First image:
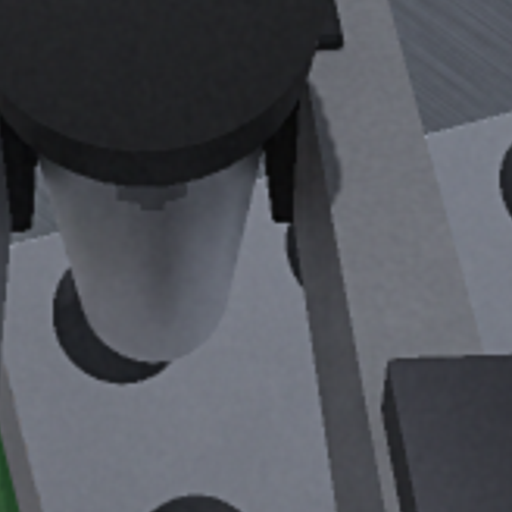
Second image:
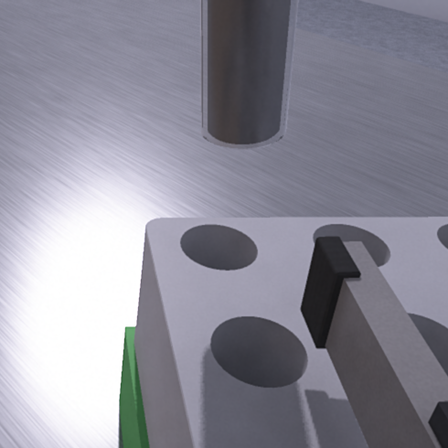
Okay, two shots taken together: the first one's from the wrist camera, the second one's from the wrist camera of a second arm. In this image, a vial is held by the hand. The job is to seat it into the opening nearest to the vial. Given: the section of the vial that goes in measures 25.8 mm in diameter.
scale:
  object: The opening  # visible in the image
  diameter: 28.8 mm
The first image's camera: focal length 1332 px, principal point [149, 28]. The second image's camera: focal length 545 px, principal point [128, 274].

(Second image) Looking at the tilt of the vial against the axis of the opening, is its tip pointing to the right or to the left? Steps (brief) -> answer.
Tip at [242, 133]
30 mm back along its center line: [247, 31]
If it were straight, that would be at [264, 31]
The difference has a component of 16.5 px to the left
At about 3.66 px/mm, that's 16.5 / 3.66 = 4.5 mm
Its top leans asin(4.5 / 30) = 9° that way, so its tip points to the right
Answer: Right

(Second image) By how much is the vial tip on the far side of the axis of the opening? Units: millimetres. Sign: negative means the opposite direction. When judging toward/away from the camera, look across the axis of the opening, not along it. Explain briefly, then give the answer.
The second image: tip at [242, 133], opening at [218, 246]
The first image: tip at [154, 286], opening at [121, 312]
Let g be the gap along the axis, d the offset away from the second image's camera, and s the offset to the right in the second image
s ≈ 0.2 mm
In the second image it looks 35.8 mm out along the axis: 0.82 g + 0.57 d = 35.8
In the first image it looks 6.7 mm out along the axis: 0.22 g + 0.85 d + 0.48 s = 6.7
Solving: g = 46.7 mm, d = -4.3 mm
Answer: -4.3
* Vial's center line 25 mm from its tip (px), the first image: [153, 254]
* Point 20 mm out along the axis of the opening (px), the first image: [134, 292]
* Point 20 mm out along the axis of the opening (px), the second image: [228, 199]
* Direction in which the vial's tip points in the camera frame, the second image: [0.09, 0.79, 0.61]
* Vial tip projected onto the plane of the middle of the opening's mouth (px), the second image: [217, 253]
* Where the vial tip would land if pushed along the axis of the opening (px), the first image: [121, 334]

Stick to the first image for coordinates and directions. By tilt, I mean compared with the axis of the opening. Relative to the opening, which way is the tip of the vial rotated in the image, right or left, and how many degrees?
Right, 9 degrees

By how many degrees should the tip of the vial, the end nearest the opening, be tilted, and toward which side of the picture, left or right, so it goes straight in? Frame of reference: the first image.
9° to the left
